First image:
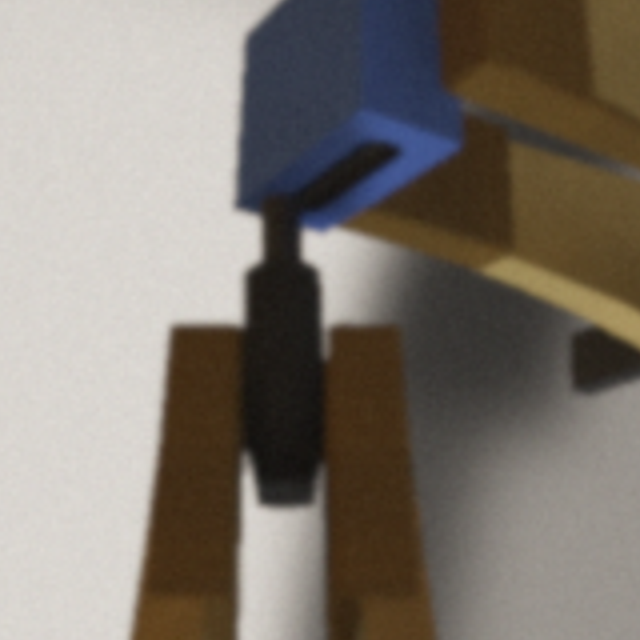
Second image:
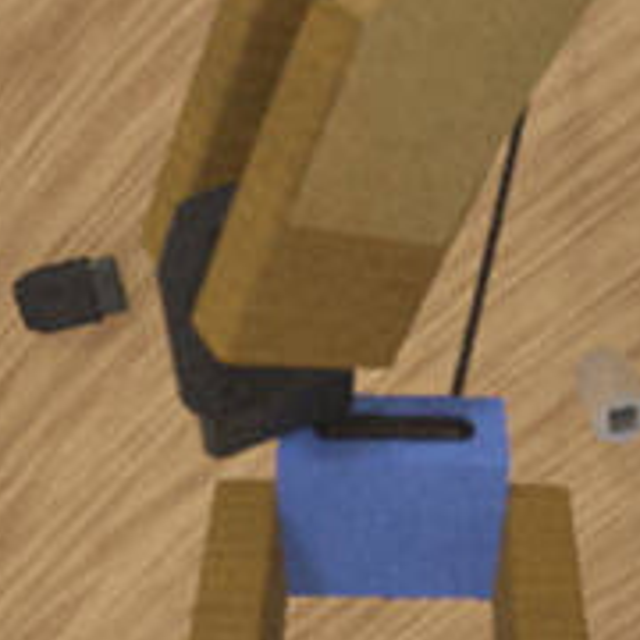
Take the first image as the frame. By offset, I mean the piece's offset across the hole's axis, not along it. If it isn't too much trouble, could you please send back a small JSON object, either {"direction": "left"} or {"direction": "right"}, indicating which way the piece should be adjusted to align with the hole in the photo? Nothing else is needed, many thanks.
{"direction": "right"}

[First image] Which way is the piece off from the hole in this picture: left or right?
left

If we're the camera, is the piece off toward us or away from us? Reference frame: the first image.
away from us

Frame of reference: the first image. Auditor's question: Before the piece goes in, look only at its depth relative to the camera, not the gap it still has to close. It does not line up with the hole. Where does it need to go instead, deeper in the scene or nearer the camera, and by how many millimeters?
Nearer the camera, 11 mm

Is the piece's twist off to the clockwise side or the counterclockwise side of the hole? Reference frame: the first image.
counterclockwise

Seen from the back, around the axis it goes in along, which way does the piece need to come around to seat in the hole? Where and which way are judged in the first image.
Clockwise

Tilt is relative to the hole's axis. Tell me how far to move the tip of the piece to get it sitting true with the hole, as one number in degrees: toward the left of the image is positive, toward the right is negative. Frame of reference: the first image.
-3°

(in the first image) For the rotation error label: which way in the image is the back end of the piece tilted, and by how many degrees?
Right, 3°

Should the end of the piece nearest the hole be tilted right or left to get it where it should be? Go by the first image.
right

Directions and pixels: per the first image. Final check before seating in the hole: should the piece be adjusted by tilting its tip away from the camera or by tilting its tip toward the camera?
It should be adjusted by tilting its tip 2° away from the camera.
